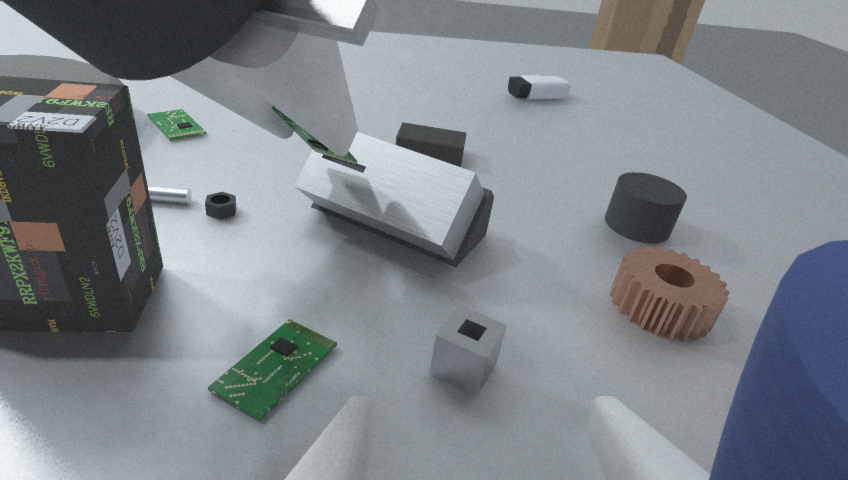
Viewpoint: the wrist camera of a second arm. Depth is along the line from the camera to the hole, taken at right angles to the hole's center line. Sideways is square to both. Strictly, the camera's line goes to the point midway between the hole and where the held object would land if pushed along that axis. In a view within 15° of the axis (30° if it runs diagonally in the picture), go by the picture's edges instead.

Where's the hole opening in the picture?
[343, 162]
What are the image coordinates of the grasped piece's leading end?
[336, 156]
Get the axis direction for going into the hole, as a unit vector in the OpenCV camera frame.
[0.25, 0.26, 0.93]
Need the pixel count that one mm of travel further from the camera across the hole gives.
1.9
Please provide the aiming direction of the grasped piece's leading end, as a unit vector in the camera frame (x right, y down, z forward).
[0.23, 0.24, 0.94]
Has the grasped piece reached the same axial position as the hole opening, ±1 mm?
no
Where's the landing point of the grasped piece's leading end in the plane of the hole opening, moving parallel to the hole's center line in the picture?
[342, 163]
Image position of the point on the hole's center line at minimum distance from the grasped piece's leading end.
[336, 154]
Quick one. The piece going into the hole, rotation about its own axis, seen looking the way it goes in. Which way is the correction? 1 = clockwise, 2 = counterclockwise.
1
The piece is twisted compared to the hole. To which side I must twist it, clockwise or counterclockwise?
Clockwise
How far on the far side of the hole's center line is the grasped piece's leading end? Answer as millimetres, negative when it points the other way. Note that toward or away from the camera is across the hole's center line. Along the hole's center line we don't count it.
0
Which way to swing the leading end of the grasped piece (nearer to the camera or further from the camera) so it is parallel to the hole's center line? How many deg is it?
nearer, 2 degrees
